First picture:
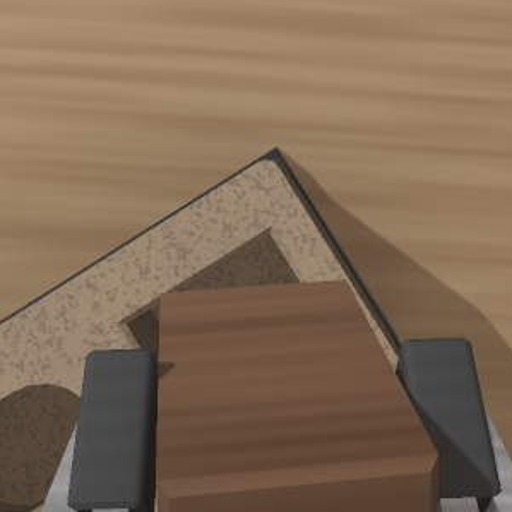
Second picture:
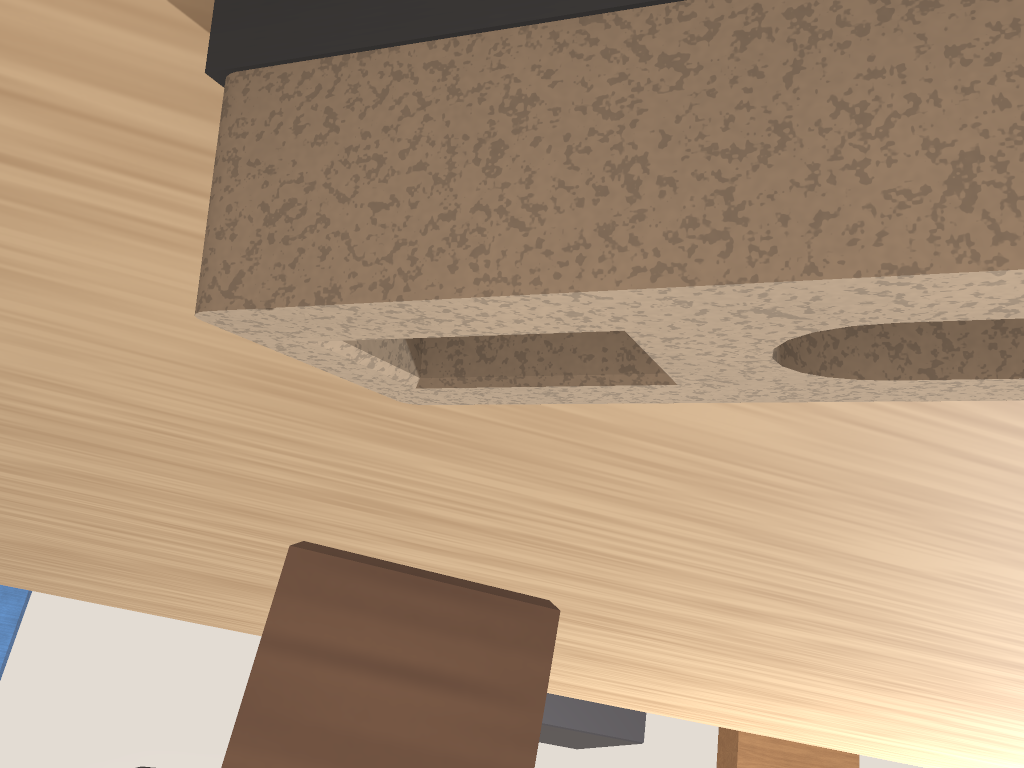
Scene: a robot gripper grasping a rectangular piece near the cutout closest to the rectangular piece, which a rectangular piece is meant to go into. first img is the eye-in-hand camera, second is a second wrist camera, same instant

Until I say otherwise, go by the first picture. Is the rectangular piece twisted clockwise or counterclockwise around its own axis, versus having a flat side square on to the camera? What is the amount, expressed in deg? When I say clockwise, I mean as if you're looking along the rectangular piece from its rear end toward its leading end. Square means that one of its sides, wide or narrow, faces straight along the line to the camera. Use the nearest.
Clockwise, 9 degrees
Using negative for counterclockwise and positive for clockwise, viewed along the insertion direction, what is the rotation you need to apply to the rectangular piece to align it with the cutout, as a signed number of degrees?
-30°
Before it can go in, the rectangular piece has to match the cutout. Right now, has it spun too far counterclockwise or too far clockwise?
clockwise
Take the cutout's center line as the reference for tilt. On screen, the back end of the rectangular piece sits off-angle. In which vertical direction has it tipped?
Down
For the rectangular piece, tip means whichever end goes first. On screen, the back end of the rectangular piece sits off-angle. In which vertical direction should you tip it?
Up
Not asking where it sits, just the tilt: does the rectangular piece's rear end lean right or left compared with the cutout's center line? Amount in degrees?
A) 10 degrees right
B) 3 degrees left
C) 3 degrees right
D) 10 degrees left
A
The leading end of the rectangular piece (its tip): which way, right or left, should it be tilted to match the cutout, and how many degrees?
Right, 10°
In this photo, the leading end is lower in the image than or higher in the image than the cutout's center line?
Higher
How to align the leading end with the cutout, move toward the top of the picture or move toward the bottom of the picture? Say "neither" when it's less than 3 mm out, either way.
Down
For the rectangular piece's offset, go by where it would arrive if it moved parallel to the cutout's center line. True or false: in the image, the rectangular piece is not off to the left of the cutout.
True
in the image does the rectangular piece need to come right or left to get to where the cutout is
left
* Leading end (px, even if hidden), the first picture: (255, 339)
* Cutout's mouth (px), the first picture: (228, 332)
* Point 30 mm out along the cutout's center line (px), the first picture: (202, 381)
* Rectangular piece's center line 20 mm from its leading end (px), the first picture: (273, 422)
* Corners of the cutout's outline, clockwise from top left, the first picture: (124, 325), (269, 234), (335, 339), (187, 431)
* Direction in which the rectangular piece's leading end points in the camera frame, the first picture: [-0.10, -0.18, 0.98]
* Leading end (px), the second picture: (419, 590)
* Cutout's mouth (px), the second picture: (503, 364)
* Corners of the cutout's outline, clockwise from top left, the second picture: (326, 344), (616, 334), (666, 383), (419, 386)
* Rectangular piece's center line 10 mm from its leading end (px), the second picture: (394, 694)
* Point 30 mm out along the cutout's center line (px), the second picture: (483, 677)
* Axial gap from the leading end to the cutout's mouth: 22.5 mm
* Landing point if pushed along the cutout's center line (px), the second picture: (437, 365)
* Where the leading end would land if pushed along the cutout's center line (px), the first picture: (266, 309)
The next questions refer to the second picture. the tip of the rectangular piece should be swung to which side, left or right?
left
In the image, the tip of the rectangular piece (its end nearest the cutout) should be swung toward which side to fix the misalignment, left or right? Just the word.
left
